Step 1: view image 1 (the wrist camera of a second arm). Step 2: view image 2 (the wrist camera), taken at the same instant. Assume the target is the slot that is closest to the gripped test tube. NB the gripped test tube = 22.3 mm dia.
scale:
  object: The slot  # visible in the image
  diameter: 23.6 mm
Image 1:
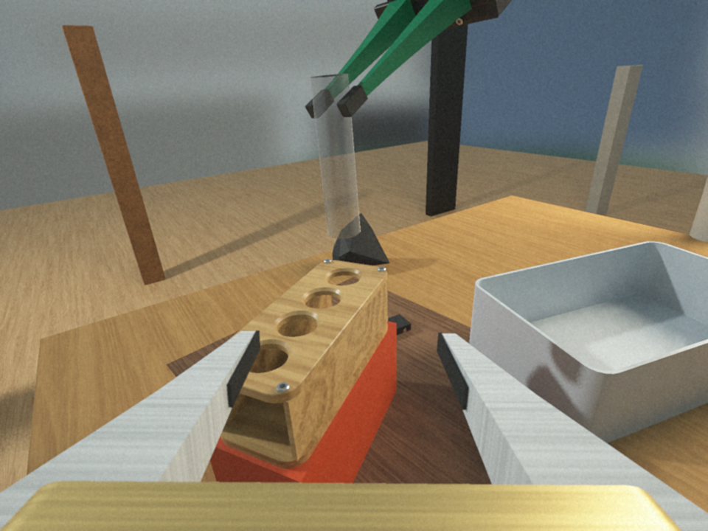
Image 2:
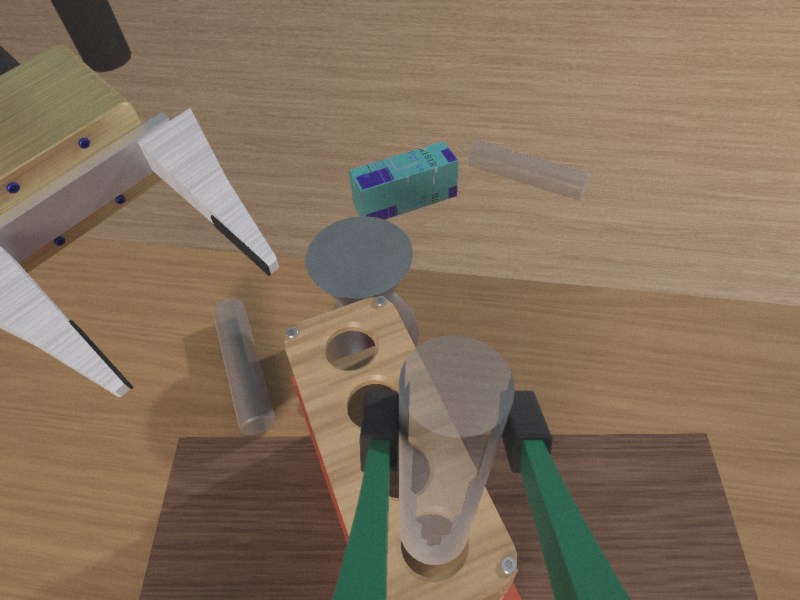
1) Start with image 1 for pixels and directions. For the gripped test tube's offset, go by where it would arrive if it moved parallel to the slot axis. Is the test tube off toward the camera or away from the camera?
away from the camera
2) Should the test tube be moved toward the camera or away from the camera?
toward the camera
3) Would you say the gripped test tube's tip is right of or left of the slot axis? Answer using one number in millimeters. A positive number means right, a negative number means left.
3
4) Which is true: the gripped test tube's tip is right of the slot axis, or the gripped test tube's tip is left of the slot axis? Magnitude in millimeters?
right, 3 mm
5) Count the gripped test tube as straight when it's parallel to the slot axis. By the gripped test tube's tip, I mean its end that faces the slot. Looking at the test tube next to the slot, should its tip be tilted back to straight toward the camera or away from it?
Its tip should be tilted back away from the camera.
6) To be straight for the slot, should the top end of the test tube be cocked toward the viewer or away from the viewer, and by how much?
Toward the viewer, 2.0°
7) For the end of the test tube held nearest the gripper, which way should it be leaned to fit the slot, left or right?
right
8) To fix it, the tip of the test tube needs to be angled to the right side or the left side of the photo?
It needs to be angled to the left side.
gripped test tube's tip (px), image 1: x=344, y=233
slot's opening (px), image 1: x=343, y=276
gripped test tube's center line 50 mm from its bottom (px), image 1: x=337, y=158
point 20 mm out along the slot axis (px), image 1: x=341, y=250
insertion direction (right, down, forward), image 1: [0.05, 0.90, 0.43]
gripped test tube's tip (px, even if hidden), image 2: x=433, y=529
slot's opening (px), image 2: x=432, y=542
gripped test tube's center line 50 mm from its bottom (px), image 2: x=442, y=472
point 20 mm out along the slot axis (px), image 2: x=431, y=526
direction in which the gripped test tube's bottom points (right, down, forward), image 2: [0.00, 0.60, 0.80]
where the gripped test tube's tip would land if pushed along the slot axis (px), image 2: x=434, y=553
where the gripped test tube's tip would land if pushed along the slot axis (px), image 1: x=346, y=274
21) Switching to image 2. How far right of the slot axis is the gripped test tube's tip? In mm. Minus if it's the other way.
1
